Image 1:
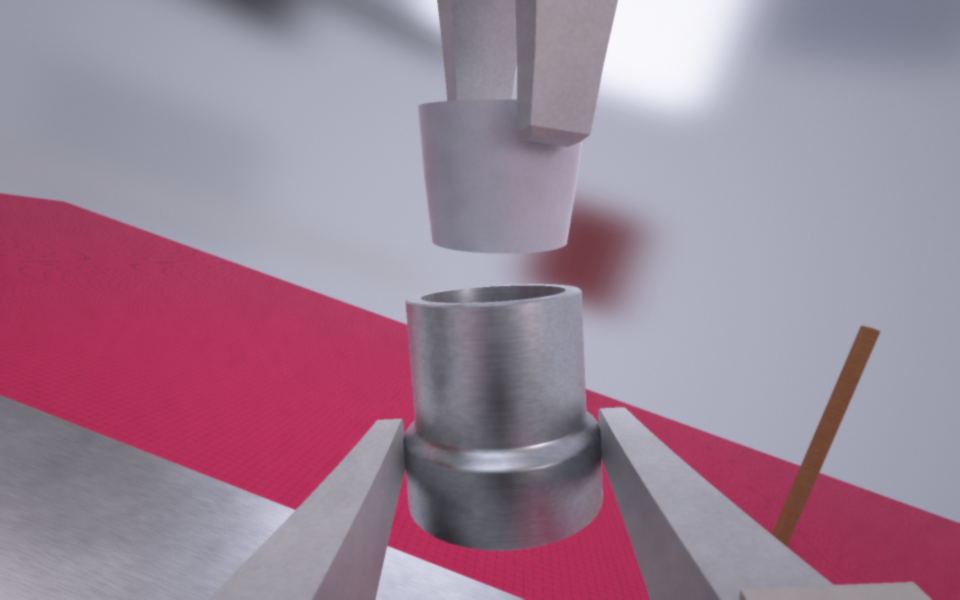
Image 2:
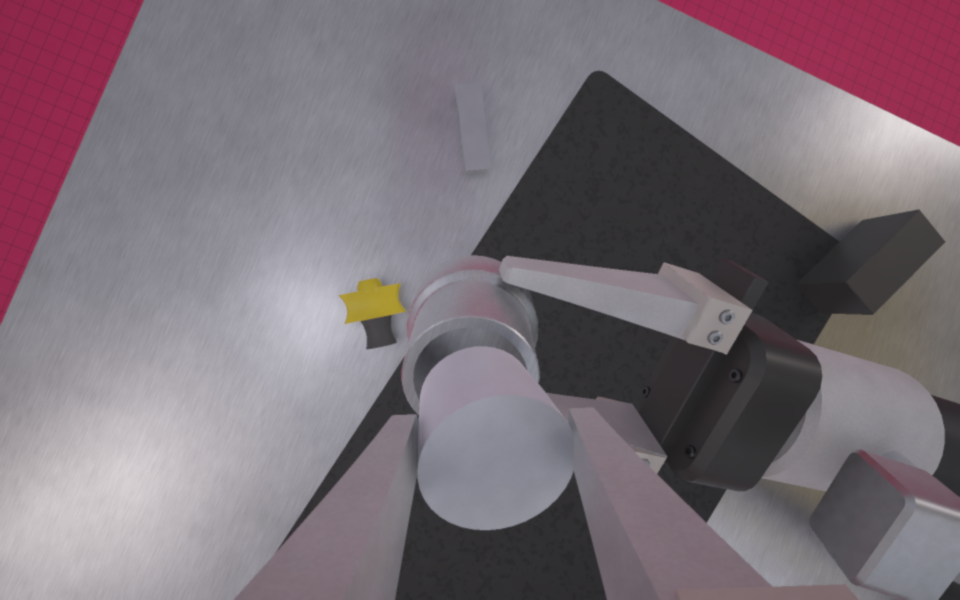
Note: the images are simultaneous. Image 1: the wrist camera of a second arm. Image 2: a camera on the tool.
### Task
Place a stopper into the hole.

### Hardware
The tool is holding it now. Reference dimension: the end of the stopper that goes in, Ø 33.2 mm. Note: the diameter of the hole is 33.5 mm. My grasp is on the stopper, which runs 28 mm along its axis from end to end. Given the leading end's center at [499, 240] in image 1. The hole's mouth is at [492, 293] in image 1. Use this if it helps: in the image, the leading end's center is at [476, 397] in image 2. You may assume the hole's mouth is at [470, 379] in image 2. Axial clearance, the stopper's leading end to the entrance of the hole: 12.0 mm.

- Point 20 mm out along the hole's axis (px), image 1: [487, 205]
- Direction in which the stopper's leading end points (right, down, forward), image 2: [-0.18, -0.35, 0.92]
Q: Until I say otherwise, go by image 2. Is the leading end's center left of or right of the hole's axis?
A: Right
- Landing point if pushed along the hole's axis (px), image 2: [477, 374]
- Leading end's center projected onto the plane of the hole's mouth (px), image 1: [502, 293]
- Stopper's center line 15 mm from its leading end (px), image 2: [487, 430]
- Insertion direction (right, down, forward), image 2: [0.00, -0.37, 0.93]
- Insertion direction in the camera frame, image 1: [0.06, 0.99, 0.12]
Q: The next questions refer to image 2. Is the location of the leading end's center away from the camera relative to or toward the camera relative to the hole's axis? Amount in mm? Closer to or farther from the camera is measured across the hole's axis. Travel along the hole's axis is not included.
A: Toward, 1.6 mm
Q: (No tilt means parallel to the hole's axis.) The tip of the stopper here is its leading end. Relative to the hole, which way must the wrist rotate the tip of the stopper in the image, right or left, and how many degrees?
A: Right, 10 degrees
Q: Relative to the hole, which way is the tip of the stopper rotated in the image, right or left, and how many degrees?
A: Left, 10 degrees
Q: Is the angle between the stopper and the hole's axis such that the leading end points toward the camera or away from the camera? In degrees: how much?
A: Away, 1°
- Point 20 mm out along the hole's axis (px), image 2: [469, 420]
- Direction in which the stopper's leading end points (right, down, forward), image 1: [-0.01, 0.96, 0.28]
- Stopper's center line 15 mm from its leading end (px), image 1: [500, 172]
